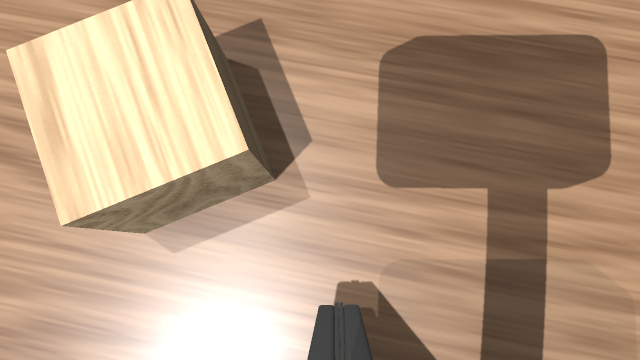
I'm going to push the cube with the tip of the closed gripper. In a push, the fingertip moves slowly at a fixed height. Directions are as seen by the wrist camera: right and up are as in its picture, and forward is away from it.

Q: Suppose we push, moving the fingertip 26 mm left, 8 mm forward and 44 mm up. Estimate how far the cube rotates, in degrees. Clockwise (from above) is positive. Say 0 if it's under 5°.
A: -18

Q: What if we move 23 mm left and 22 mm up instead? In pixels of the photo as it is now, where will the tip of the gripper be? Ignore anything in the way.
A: [246, 236]
